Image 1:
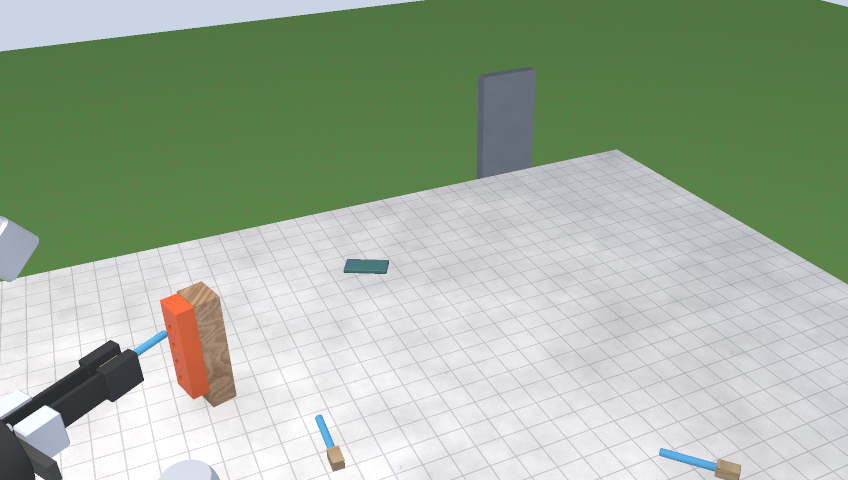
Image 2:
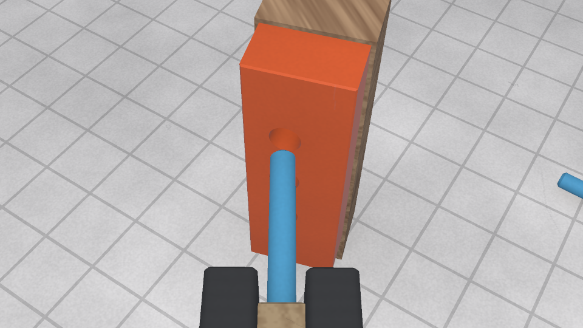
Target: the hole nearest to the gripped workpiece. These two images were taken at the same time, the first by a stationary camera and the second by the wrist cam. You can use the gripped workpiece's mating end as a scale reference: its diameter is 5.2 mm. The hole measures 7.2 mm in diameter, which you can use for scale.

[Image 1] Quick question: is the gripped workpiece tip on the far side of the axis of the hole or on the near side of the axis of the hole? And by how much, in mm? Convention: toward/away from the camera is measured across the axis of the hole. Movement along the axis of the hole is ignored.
near side, 0.5 mm
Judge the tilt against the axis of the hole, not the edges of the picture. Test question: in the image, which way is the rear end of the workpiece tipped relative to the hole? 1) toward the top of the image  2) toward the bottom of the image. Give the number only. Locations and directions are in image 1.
2
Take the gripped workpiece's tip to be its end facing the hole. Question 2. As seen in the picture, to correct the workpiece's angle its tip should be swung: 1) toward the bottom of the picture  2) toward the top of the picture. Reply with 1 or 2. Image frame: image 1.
1
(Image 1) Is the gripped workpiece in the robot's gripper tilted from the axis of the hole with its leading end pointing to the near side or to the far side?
far side
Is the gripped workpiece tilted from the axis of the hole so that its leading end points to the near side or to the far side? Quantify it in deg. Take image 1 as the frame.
far side, 12°
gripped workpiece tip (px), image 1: x=165, y=332
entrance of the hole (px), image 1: x=170, y=329
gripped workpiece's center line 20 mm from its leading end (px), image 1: x=141, y=349
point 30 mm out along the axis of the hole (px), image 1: x=127, y=348
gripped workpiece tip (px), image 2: x=282, y=155
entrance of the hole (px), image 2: x=284, y=139
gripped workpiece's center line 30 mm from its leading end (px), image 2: x=281, y=286
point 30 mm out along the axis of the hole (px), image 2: x=240, y=258
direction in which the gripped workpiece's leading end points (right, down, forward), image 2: [0.00, -0.81, 0.59]
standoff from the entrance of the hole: 4.0 mm
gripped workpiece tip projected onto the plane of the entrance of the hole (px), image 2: x=288, y=140
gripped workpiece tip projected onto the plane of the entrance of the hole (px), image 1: x=171, y=330
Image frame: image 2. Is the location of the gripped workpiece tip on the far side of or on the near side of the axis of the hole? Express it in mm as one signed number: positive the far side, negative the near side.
0.0
